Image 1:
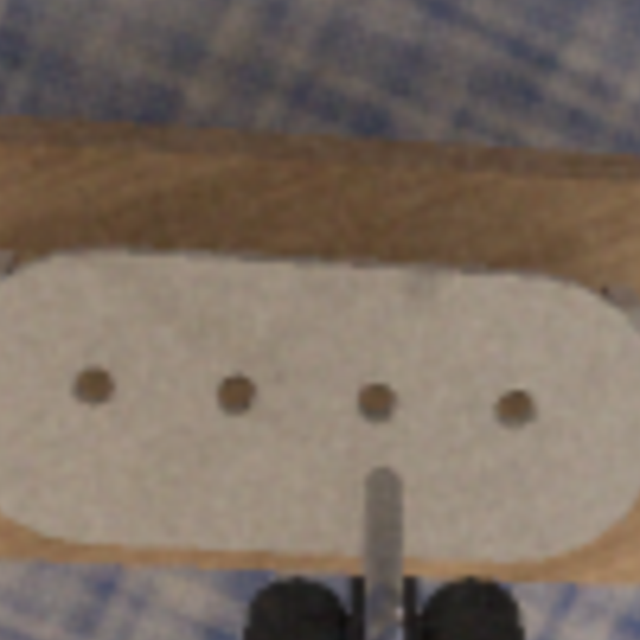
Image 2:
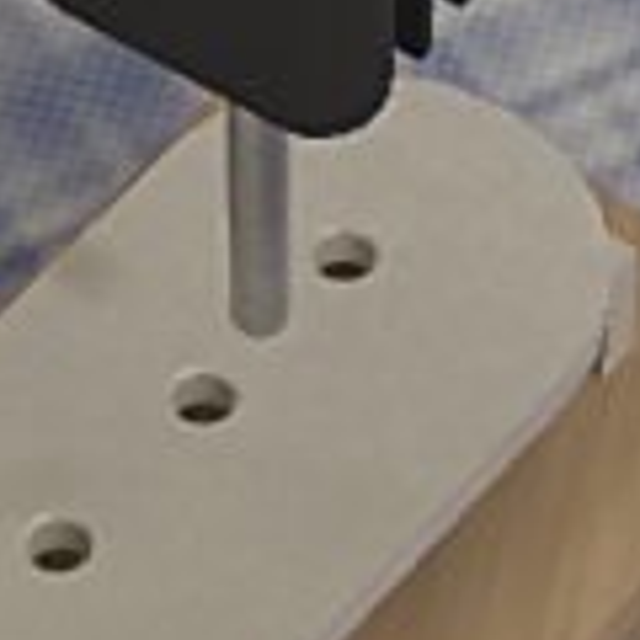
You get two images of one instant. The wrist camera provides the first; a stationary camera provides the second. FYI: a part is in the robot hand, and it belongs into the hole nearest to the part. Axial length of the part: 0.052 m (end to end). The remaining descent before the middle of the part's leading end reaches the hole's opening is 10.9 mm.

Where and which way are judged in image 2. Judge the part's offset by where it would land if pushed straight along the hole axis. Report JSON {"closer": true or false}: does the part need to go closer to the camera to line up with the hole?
{"closer": false}
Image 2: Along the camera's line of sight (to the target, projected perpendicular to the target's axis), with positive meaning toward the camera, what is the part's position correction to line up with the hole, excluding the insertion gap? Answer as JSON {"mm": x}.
{"mm": -2.6}
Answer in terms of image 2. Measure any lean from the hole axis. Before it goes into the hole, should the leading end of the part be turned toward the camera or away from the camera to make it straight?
toward
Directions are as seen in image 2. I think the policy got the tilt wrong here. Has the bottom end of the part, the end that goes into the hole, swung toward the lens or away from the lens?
away
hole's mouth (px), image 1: [377, 402]
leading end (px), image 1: [383, 483]
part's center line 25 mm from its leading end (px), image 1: [383, 609]
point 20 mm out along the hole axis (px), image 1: [394, 473]
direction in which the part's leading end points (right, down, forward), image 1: [0.00, -0.26, 0.96]
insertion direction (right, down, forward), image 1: [-0.08, -0.21, 0.97]
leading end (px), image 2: [260, 315]
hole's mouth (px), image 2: [203, 395]
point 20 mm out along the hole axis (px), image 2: [199, 181]
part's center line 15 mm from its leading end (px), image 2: [259, 170]
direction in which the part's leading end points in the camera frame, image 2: [0.05, 0.54, 0.84]
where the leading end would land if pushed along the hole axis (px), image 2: [260, 429]
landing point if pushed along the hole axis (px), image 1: [374, 444]
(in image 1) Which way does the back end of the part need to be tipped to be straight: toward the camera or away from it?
The back end needs to be tipped toward the camera.
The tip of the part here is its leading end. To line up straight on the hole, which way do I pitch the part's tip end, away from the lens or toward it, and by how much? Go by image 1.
Away from the lens, 2°
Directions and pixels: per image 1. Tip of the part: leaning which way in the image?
Right
